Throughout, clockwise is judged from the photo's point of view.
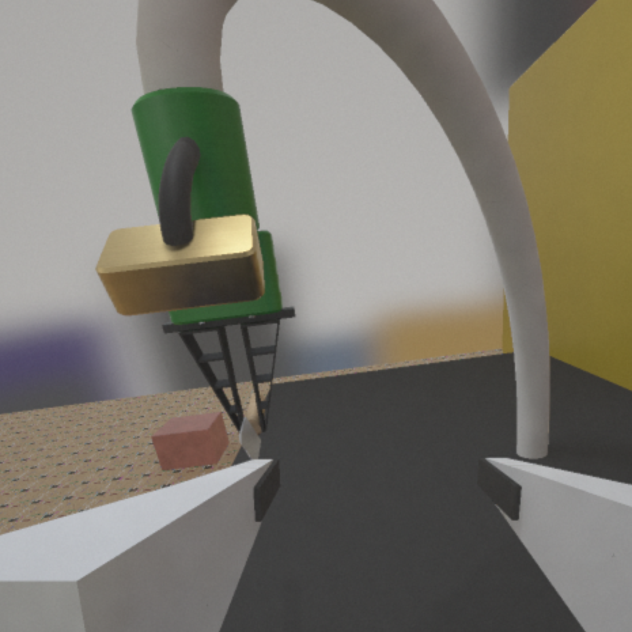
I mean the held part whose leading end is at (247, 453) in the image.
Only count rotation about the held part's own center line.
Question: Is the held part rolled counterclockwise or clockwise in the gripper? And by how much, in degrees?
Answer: 20° counterclockwise
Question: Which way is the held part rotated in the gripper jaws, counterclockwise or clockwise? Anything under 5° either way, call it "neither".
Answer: Counterclockwise
